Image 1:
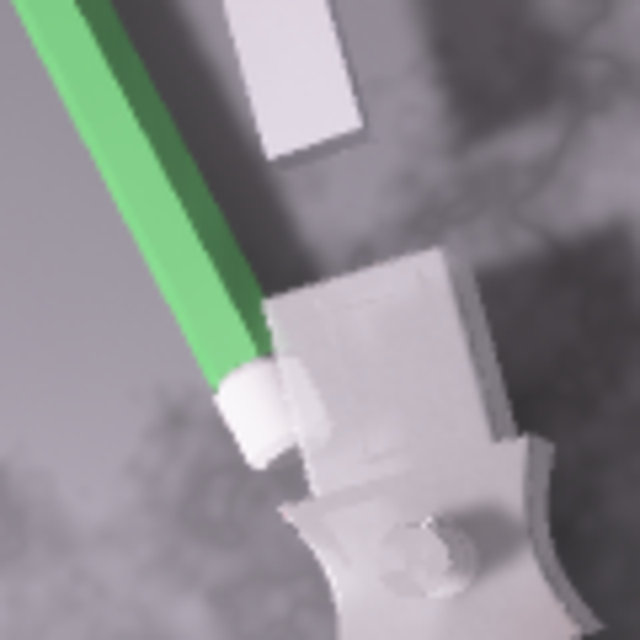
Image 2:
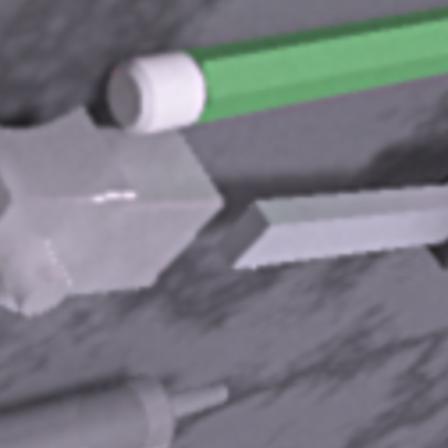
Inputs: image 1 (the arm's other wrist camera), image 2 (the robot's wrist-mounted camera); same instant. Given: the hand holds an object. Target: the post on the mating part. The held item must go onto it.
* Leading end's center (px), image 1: [370, 285]
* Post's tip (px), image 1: [321, 149]
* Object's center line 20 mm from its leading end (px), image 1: [427, 500]
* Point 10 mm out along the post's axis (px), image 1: [352, 258]
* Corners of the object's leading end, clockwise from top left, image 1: [259, 300], [444, 242], [474, 271], [304, 323]
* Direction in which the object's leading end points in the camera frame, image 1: [-0.26, -0.96, 0.09]
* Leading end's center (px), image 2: [161, 207]
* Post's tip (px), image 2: [243, 235]
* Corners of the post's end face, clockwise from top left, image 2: [255, 201], [271, 225], [231, 268], [215, 244]
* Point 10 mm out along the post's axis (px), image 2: [188, 241]
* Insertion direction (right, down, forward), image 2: [0.73, -0.01, 0.68]
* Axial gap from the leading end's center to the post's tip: 11.3 mm
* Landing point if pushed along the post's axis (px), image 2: [223, 202]
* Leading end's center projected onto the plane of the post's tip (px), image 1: [337, 167]
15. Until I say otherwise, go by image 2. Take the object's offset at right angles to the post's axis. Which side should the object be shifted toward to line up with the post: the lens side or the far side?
the lens side
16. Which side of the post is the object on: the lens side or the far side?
the far side
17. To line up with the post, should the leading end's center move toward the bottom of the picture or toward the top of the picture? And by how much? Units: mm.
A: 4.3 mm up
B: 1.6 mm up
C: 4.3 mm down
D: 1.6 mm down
C
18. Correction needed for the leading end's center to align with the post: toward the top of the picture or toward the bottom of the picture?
Down
